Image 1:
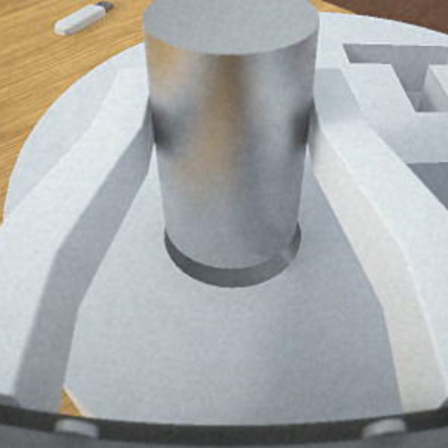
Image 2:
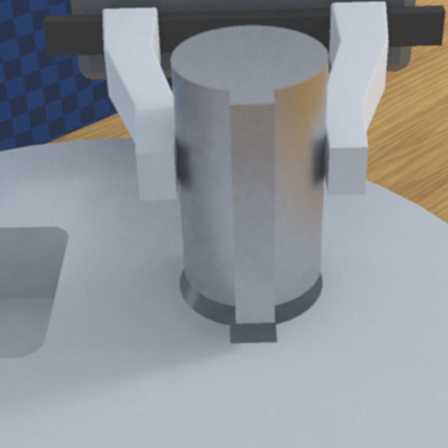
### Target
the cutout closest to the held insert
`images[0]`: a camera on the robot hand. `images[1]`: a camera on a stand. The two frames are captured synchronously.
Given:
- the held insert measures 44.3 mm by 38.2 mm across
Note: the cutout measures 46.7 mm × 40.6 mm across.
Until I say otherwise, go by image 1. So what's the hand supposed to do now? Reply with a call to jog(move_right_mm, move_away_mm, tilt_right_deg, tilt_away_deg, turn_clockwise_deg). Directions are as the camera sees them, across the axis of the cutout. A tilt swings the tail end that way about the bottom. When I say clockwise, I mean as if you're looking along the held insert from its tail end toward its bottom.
jog(0.5, -0.6, 0, 0, 0)
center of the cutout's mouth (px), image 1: (232, 232)
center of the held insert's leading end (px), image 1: (230, 216)
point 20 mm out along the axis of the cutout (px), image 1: (232, 183)
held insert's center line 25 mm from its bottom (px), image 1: (230, 149)
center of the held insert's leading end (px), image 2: (252, 264)
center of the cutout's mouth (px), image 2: (251, 280)
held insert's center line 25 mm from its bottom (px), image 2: (251, 188)
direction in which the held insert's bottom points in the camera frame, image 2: [0.03, 0.83, 0.56]
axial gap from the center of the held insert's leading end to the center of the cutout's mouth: 6.3 mm
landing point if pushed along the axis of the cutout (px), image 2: (252, 281)
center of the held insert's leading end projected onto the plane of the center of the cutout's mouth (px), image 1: (230, 230)
